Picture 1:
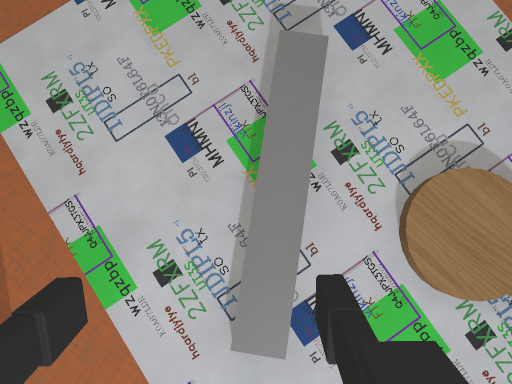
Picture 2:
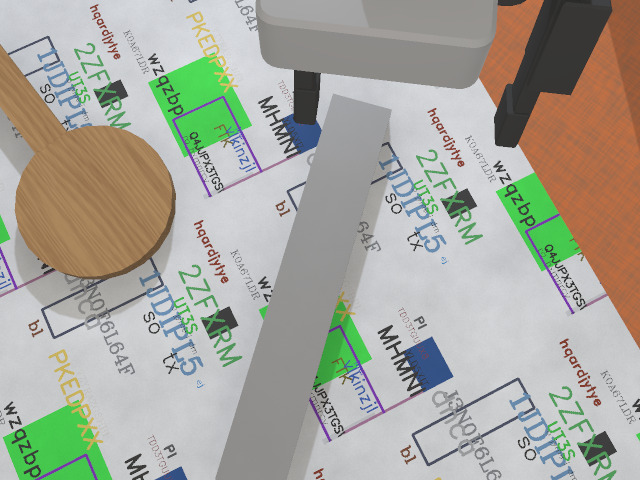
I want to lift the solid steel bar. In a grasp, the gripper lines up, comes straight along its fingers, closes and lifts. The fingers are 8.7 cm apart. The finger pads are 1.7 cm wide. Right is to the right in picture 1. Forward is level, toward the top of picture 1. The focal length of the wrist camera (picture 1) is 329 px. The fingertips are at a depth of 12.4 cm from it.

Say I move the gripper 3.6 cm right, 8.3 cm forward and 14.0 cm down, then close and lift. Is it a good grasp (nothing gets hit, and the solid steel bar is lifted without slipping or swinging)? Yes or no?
No
